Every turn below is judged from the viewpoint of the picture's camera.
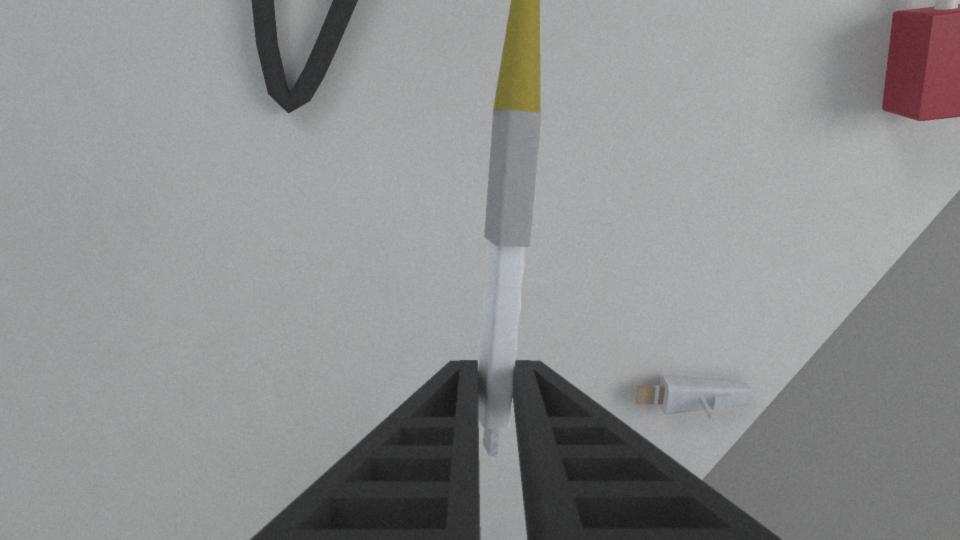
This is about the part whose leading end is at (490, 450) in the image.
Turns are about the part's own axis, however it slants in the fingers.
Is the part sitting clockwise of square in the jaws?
No
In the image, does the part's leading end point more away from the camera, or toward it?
Away
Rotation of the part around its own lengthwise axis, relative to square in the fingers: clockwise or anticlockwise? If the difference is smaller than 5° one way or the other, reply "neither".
Anticlockwise
